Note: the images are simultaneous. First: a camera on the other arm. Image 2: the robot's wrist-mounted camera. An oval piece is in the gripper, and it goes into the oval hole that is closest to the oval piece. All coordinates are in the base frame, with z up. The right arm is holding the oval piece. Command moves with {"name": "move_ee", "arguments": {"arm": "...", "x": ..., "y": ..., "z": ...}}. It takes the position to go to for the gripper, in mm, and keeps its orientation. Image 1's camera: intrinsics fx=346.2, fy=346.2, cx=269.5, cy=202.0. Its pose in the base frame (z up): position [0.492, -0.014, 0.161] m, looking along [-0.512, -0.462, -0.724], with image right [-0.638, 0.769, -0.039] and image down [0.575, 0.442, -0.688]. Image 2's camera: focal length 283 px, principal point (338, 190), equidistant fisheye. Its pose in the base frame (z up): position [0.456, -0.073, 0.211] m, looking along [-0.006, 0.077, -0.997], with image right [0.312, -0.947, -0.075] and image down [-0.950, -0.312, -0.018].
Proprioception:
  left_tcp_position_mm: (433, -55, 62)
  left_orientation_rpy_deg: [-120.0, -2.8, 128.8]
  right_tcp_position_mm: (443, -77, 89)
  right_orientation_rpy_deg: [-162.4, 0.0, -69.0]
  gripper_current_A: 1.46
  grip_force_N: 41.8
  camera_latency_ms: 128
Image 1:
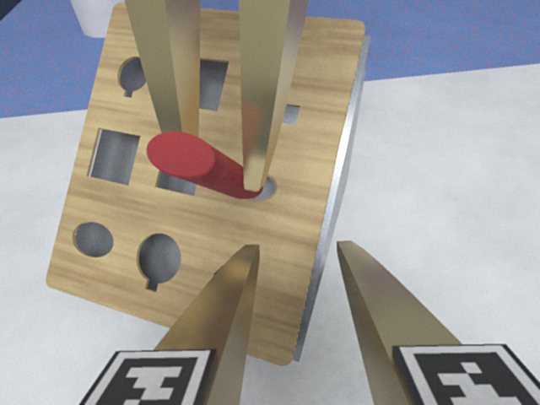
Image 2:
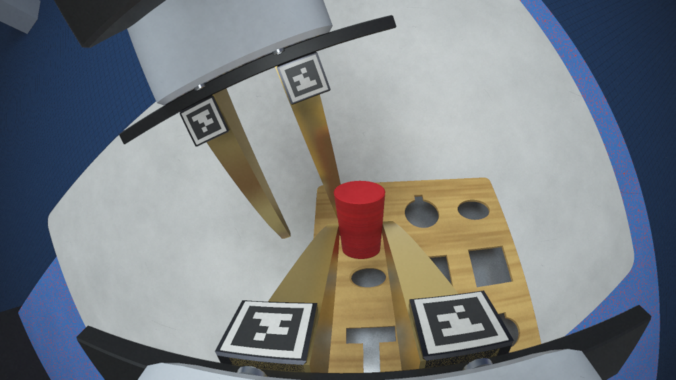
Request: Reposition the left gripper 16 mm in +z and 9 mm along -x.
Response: {"name": "move_ee", "arguments": {"arm": "left", "x": 424, "y": -55, "z": 78}}
